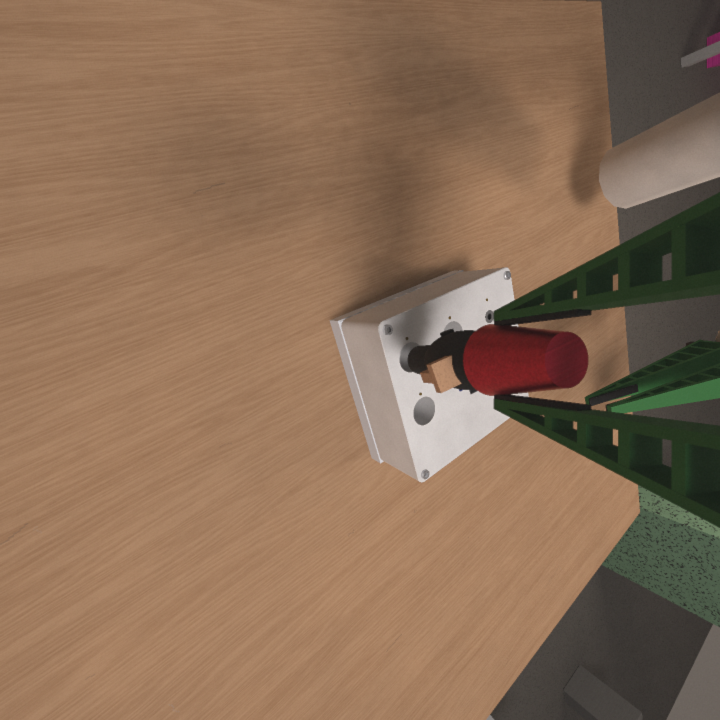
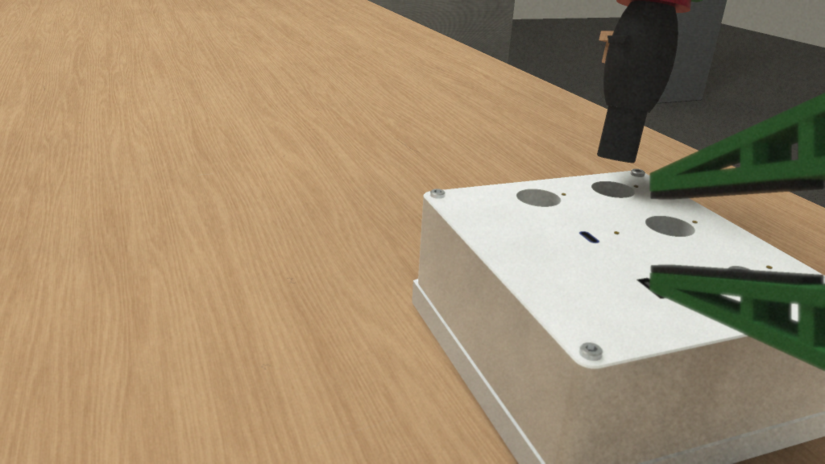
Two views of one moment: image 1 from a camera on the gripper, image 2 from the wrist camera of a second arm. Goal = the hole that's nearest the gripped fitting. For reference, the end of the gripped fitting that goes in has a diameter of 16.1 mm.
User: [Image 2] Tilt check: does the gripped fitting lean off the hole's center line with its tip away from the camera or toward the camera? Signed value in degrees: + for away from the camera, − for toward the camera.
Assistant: -16
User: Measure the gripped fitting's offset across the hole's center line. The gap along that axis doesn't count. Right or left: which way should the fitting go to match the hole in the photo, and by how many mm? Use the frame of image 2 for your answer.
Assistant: Right, 1 mm
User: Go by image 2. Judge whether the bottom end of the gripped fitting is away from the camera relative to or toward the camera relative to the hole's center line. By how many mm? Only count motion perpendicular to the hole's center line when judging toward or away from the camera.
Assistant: 4 mm away
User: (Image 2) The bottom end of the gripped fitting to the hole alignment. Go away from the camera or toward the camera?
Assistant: toward
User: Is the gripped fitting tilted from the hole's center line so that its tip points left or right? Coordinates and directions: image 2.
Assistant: left
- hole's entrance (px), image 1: (411, 357)
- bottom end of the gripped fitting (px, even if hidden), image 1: (419, 359)
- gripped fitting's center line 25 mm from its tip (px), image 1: (443, 359)
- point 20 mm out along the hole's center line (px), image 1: (435, 361)
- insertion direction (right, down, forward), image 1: [-0.54, -0.12, 0.83]
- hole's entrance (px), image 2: (613, 189)
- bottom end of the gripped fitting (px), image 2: (615, 159)
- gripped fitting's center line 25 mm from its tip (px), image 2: (629, 100)
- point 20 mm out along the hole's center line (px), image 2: (621, 145)
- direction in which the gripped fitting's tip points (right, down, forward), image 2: [-0.17, 0.96, 0.21]
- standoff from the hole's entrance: 12 mm
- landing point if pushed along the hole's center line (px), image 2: (610, 185)
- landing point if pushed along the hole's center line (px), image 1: (406, 357)
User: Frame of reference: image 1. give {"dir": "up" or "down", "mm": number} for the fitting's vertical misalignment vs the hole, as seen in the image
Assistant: {"dir": "down", "mm": 1}
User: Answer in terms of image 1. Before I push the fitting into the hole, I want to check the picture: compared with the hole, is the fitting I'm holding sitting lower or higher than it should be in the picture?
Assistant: lower
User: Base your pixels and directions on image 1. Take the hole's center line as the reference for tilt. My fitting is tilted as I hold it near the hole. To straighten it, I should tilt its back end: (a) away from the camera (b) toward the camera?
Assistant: a
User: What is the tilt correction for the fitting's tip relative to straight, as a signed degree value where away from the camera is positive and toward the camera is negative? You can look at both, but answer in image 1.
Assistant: -15°
